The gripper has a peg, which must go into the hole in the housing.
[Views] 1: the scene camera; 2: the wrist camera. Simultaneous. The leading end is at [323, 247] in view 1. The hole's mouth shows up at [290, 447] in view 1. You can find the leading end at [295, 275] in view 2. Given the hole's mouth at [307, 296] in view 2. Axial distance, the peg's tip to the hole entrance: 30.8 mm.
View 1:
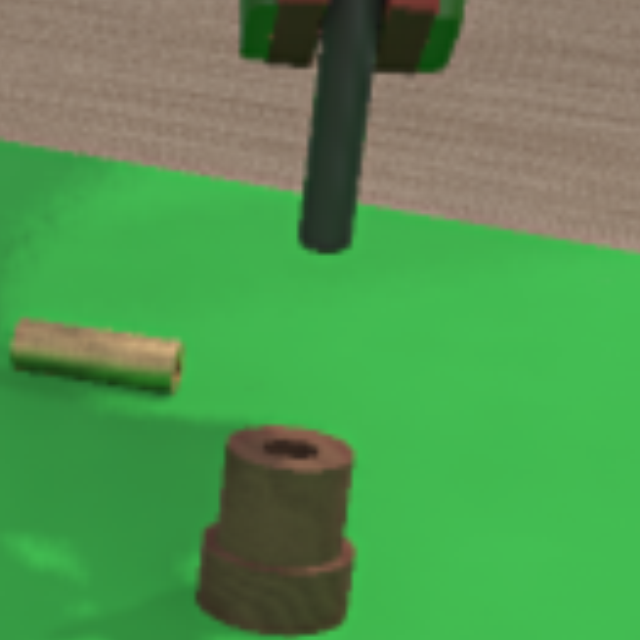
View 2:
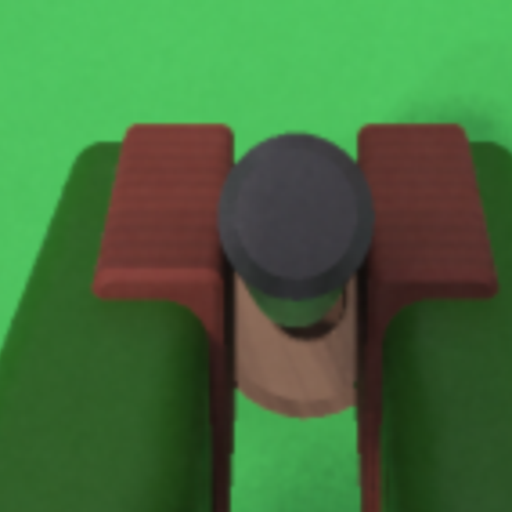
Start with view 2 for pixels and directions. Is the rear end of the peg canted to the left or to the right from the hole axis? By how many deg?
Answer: 0 degrees

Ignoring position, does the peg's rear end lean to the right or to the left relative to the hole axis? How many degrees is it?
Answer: 0 degrees

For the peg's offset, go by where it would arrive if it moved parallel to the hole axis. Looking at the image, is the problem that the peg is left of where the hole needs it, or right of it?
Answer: It's left of it.

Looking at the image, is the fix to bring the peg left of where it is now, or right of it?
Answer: The fix is to bring it right.
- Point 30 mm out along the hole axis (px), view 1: [314, 251]
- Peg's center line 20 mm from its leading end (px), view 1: [340, 109]
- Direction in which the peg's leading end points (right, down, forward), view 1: [-0.04, 0.91, 0.40]
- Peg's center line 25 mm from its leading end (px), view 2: [295, 255]
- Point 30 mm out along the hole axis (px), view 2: [309, 281]
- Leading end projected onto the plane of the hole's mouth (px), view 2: [295, 292]
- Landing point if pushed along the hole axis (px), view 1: [298, 449]

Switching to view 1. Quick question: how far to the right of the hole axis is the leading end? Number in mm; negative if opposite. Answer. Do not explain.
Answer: +1.2

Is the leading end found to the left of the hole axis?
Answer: No
